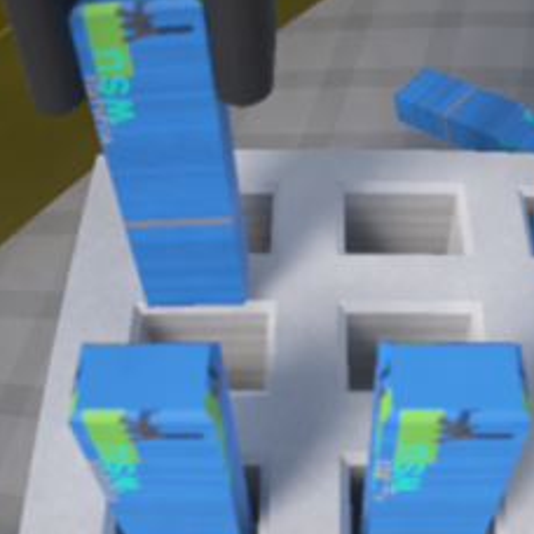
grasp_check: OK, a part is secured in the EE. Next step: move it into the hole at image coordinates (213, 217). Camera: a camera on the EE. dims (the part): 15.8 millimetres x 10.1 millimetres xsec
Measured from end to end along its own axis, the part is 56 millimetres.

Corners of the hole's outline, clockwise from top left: [160, 189], [273, 187], [270, 248], [150, 250]
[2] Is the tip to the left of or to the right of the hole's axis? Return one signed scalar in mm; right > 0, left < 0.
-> -4.2
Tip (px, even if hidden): [199, 285]
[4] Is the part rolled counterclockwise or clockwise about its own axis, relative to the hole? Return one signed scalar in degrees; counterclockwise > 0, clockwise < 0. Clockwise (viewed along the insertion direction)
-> 0
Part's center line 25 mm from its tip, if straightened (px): [179, 175]
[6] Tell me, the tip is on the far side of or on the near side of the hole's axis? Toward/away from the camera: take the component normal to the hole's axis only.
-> Near side
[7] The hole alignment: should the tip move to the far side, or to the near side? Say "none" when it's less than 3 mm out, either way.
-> Far side
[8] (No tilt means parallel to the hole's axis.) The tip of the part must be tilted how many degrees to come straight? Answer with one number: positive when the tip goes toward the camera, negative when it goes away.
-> -2°
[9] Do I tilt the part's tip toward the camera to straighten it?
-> No.
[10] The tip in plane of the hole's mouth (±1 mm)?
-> Yes
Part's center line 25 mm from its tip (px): [176, 172]
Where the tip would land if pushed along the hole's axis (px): [199, 287]
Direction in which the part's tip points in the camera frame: [0.03, 0.54, 0.84]
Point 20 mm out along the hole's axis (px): [201, 131]
